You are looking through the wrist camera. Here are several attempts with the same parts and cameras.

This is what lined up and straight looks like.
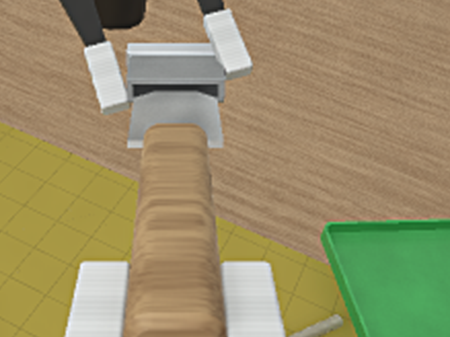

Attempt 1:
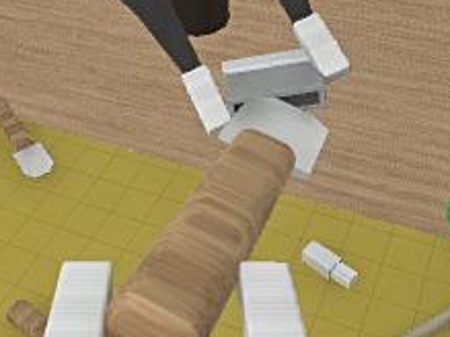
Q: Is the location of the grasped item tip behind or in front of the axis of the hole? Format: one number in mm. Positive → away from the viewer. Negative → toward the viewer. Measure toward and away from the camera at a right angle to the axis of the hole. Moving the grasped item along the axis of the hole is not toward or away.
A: -1.4
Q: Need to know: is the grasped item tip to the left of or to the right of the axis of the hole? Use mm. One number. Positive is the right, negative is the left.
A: 5.0
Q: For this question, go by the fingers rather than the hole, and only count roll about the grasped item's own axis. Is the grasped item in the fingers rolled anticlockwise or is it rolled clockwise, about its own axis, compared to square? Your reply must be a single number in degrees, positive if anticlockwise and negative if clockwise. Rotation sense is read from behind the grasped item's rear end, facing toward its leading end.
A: -19
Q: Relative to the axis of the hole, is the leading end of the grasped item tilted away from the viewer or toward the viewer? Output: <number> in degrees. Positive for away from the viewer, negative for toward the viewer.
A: 6

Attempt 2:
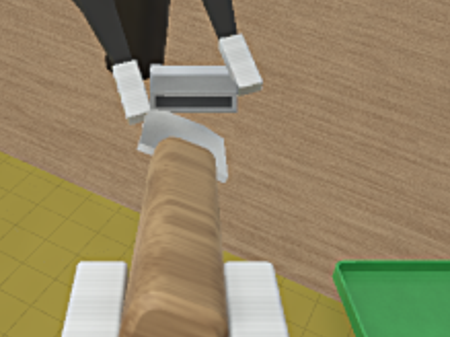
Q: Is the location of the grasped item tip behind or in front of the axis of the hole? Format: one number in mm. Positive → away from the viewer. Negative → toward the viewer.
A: -1.7
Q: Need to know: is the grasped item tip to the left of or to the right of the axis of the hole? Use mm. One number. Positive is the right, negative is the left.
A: -3.0
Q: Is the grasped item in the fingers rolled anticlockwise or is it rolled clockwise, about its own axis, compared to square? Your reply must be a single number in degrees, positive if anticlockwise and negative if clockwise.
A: -22
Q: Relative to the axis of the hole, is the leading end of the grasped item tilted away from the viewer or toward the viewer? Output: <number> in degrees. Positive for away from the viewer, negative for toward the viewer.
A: 0

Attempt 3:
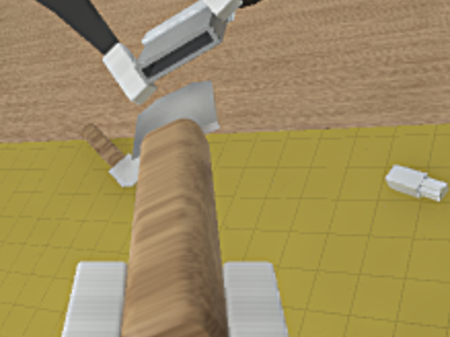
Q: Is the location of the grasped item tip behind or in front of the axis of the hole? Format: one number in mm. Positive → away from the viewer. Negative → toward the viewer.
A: 3.6
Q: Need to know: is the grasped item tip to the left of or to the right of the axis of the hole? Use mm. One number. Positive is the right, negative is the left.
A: 4.1
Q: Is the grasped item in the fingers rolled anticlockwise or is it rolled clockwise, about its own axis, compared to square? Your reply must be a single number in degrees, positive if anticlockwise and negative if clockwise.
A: 27
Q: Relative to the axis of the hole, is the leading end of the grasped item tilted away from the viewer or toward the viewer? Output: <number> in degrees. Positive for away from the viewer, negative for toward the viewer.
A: 7

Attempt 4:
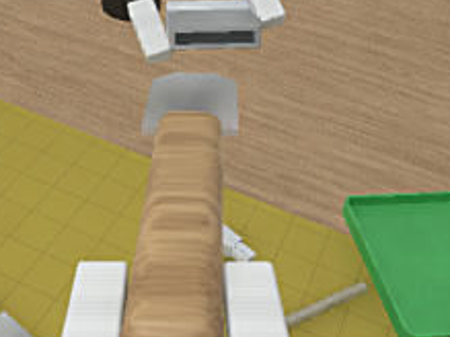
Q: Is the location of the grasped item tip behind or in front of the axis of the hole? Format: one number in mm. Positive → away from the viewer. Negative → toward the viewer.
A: 3.8
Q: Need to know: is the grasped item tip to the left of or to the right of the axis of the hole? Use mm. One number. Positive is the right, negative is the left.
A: -8.7
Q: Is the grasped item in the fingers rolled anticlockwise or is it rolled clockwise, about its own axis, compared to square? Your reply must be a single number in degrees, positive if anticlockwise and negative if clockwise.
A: 0
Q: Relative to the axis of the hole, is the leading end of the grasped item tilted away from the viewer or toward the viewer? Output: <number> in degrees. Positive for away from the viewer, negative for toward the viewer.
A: -4

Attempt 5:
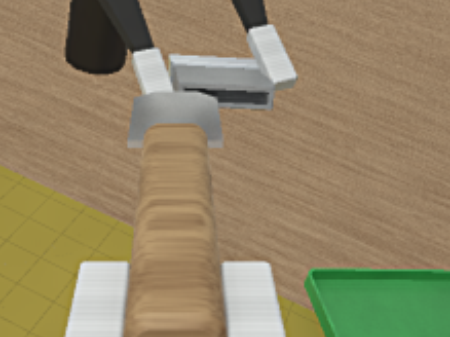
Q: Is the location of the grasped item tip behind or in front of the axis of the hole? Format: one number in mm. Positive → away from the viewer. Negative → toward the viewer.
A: -8.2
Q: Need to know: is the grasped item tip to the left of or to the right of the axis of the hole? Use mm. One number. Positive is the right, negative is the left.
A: -15.8
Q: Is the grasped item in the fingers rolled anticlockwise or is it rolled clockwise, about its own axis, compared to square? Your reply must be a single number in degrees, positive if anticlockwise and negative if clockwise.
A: 0
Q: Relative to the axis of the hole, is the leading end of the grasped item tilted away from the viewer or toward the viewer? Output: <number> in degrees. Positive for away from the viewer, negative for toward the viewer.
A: -4

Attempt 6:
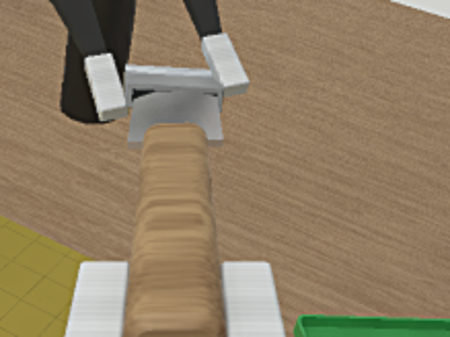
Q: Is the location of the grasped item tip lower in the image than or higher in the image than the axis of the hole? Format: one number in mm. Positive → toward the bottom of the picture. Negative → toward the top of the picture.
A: -2.6
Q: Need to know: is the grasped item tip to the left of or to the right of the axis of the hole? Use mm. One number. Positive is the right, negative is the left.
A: 0.1
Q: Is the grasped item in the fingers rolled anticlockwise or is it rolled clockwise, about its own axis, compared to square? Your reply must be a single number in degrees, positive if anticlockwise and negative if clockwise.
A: 2
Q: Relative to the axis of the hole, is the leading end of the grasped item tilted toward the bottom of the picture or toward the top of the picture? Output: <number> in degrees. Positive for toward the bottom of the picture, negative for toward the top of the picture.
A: -11

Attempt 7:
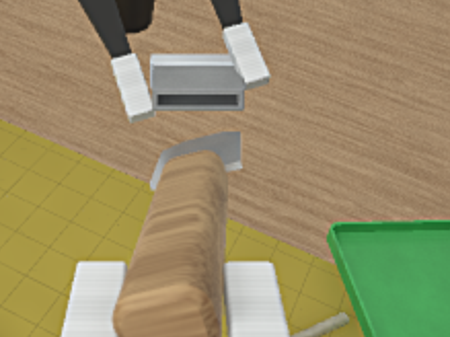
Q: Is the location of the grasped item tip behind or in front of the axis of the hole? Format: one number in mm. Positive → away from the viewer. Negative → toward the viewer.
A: 7.7
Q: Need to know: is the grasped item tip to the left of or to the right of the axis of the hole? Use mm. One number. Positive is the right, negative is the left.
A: 0.5
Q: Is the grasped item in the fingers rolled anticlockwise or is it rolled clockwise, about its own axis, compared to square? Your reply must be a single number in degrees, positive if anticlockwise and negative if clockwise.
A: 16
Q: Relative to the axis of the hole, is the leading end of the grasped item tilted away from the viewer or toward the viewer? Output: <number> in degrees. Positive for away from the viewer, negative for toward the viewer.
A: 10
